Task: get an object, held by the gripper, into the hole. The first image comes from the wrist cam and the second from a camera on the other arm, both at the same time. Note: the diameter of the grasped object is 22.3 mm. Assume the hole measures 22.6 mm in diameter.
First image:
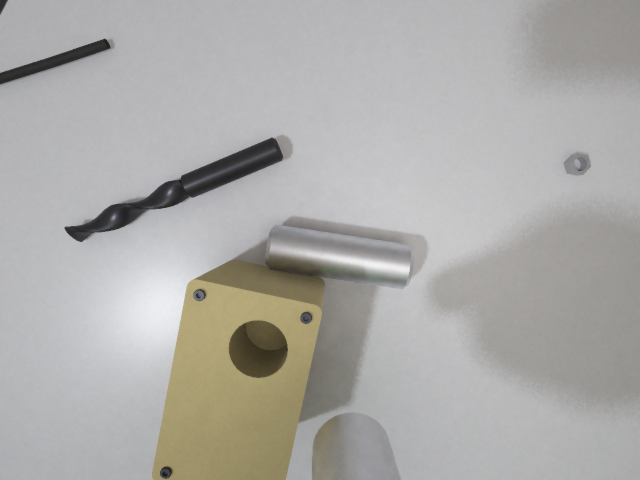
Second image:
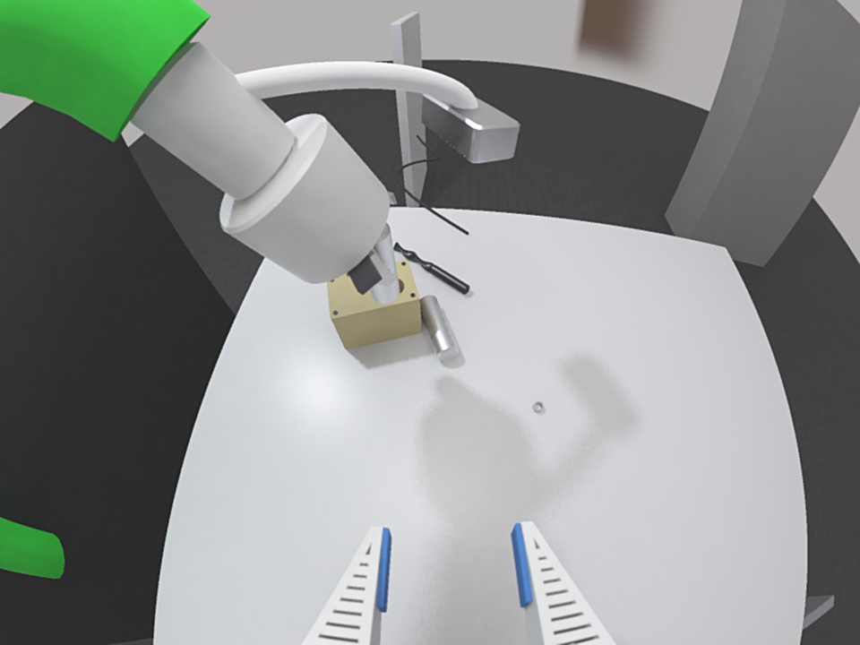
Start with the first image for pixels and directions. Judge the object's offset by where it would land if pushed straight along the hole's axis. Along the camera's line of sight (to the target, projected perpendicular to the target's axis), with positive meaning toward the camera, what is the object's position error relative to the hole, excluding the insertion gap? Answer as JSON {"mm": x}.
{"mm": -8.9}
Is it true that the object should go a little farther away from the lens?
No
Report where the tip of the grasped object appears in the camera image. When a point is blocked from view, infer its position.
(350, 445)
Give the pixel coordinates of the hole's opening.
(258, 349)
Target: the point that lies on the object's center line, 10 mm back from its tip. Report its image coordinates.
(353, 468)
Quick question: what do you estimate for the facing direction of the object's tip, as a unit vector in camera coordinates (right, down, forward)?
[-0.03, -0.10, 0.99]
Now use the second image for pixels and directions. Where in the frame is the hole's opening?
(392, 286)
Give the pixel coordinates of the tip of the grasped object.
(385, 293)
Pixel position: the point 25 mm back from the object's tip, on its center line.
(381, 273)
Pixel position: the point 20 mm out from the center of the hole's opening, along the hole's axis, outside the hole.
(390, 272)
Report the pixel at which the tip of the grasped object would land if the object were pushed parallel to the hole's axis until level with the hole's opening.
(391, 319)
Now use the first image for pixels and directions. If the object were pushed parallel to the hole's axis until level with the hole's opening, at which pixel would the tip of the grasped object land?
(346, 388)
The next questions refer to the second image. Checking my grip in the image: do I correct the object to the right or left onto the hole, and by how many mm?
Right, 6.6 mm
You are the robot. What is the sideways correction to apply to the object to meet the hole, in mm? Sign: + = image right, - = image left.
+6.6 mm
